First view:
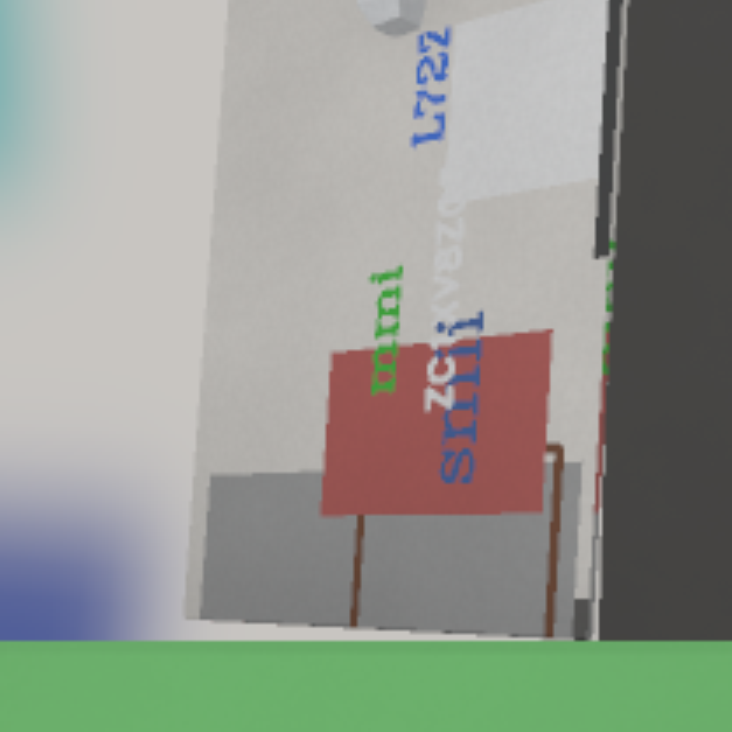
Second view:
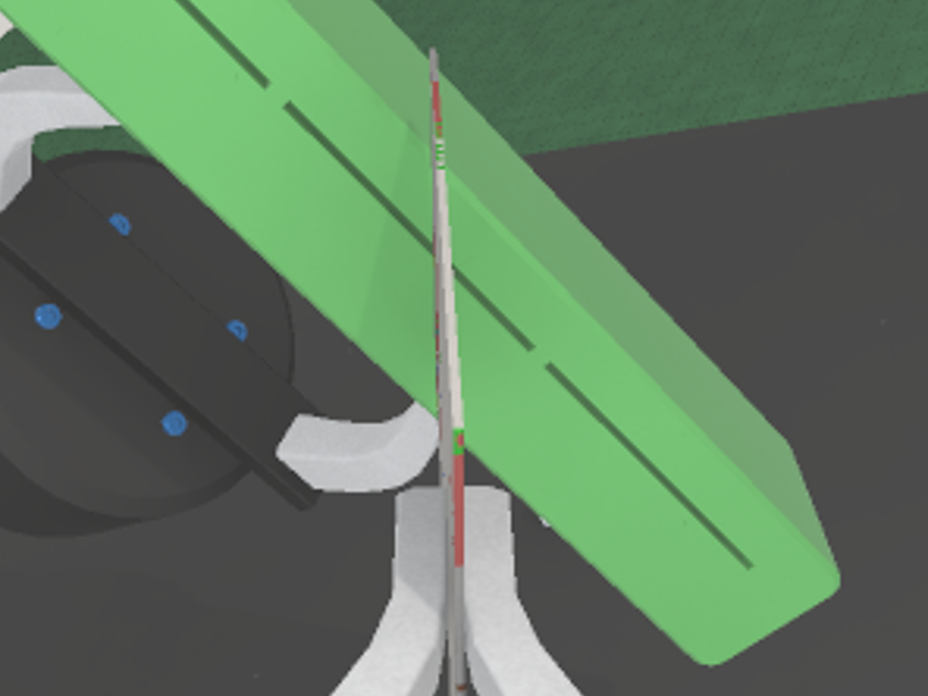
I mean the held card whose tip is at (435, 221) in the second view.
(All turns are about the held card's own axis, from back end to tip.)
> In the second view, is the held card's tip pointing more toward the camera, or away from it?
away
